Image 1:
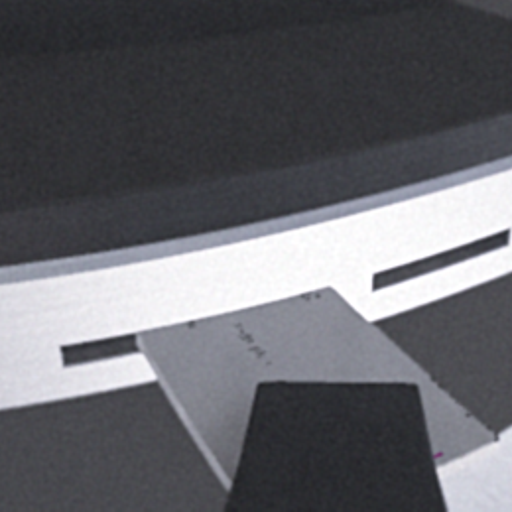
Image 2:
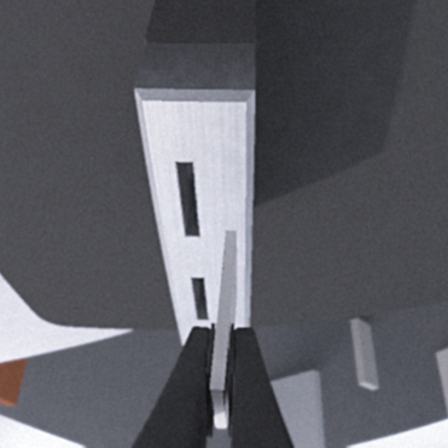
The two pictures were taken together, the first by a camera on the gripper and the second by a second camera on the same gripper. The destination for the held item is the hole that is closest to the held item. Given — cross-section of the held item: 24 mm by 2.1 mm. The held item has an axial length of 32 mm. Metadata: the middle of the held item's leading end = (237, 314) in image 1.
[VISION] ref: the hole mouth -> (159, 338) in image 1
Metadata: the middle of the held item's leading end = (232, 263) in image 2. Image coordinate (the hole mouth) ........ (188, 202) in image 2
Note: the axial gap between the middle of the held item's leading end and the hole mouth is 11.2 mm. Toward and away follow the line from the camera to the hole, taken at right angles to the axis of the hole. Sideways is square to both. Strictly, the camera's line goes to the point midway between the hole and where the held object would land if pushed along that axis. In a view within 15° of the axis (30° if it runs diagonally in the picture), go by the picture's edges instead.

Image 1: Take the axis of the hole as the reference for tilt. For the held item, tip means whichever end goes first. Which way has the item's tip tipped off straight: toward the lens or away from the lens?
Toward the lens, by 2°.
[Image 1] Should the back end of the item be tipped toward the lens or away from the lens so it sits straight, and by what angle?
Toward the lens, 2°
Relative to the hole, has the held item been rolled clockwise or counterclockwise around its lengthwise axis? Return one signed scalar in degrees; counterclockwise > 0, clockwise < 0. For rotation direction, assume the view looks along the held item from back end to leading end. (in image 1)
0
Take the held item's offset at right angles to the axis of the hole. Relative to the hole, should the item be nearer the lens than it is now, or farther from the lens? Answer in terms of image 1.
Farther
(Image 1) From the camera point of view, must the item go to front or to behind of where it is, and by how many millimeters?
To behind, 6 mm
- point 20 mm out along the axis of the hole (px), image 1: (224, 430)
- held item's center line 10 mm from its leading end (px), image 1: (276, 363)
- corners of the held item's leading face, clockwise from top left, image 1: (135, 329), (330, 283), (329, 296), (136, 344)
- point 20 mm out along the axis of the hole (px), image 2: (180, 284)
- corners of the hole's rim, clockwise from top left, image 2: (176, 162), (192, 162), (199, 236), (185, 236)
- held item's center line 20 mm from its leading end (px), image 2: (224, 351)
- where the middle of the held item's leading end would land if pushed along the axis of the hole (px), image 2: (233, 220)
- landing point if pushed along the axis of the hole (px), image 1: (199, 270)
